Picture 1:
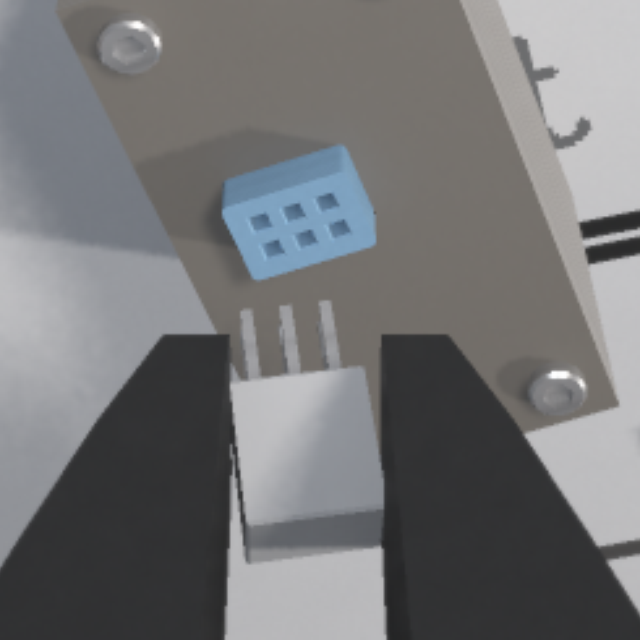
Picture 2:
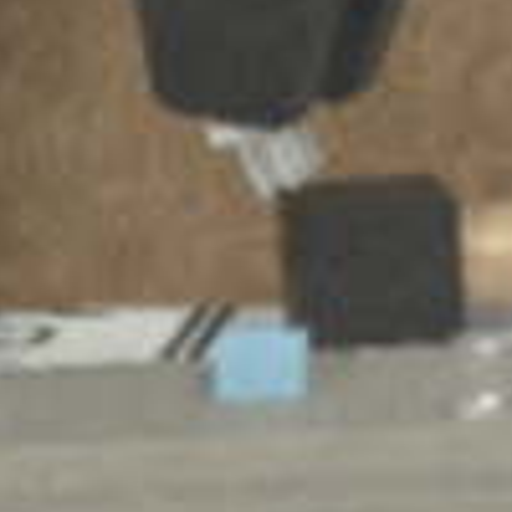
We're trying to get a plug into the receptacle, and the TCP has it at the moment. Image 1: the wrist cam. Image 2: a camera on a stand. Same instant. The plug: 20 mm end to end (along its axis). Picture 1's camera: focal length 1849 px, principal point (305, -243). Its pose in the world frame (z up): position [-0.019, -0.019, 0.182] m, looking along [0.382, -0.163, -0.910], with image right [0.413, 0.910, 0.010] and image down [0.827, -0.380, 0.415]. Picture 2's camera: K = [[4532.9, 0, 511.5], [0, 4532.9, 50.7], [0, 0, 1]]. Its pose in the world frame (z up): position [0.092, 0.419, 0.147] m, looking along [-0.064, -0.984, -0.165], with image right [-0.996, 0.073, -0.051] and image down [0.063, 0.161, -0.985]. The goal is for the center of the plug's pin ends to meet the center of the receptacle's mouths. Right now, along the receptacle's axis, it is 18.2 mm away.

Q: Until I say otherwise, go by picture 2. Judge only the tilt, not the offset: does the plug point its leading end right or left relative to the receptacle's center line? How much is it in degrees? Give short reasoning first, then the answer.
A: Leading end at (293, 180)
10 mm back along its center line: (255, 97)
If it were straight, that would be at (288, 89)
The difference has a component of 33.5 px left
At about 9.22 px/mm, that's 33.5 / 9.22 = 3.6 mm
Its rear end leans asin(3.6 / 10) = 21° that way, so its leading end points right
Answer: 21° right

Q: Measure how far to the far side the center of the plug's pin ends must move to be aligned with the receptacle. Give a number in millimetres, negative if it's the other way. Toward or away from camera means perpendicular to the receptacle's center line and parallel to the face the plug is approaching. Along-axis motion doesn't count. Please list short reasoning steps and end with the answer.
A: Picture 2: leading end at (293, 180), receptacle at (260, 344)
Picture 1: leading end at (284, 318), receptacle at (299, 227)
Let g be the gap along the axis, d the offset away from picture 2's camera, and s the offset to the right in picture 2
s ≈ 4.7 mm
In picture 2 it looks 17.6 mm out along the axis: 0.97 g + 0.22 d = 17.6
In picture 1 it looks -1.4 mm across the axis (right is positive): -0.92 d - 0.4 s = -1.4
Solving: g = 18.3 mm, d = -0.5 mm
Answer: 0.5

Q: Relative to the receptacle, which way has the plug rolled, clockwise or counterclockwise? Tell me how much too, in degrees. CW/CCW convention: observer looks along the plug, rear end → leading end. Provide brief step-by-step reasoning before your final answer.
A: Across its leading end, its midline runs from (276, 186) to (311, 173)
Matched to the receptacle, that would run from (274, 188) to (312, 171)
So it's rolled about 20° clockwise
Answer: 20° clockwise
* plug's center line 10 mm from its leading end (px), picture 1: (300, 425)
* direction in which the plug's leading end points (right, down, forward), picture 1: [-0.14, -0.70, 0.70]
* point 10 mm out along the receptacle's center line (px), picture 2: (254, 255)
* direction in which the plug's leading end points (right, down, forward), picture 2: [0.41, 0.90, 0.15]
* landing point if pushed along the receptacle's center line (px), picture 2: (303, 343)
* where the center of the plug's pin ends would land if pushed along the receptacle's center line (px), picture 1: (284, 189)
